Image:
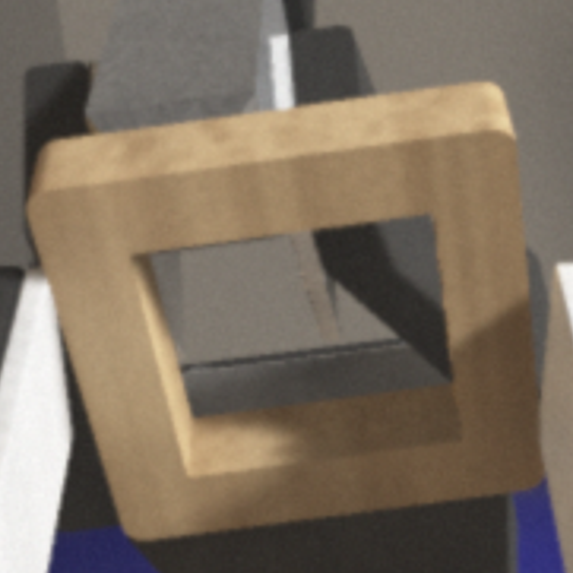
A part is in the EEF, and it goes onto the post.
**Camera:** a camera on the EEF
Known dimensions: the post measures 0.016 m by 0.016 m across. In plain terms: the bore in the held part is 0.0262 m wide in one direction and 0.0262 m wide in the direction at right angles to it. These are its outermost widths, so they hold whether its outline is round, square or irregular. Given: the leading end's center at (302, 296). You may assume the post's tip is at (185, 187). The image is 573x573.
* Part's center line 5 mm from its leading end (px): (303, 329)
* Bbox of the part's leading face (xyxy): [33, 76, 533, 482]
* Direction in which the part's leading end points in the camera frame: [-0.05, -0.55, 0.84]
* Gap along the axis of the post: 3.8 mm
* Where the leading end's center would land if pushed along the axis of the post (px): (302, 274)
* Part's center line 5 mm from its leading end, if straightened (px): (302, 327)
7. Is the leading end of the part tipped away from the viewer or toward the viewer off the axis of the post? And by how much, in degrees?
Toward, 3°
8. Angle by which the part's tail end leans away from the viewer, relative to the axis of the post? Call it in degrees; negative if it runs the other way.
3
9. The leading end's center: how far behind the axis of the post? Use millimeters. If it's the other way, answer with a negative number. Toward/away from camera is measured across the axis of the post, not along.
8.7
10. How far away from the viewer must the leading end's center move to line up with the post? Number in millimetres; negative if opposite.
-8.7
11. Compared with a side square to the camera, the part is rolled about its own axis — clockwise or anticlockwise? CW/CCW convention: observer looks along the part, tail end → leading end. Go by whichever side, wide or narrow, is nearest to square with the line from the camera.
Anticlockwise
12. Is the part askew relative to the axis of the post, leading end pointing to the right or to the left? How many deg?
Left, 2°
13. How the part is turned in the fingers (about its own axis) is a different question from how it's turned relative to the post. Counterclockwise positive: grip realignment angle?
-8°
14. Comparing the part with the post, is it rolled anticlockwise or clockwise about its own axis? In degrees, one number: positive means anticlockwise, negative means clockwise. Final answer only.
0
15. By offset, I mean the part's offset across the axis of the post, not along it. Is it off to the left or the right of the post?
right
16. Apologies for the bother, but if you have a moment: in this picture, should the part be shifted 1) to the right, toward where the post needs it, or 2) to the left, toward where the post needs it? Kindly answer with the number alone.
2
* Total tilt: 3°
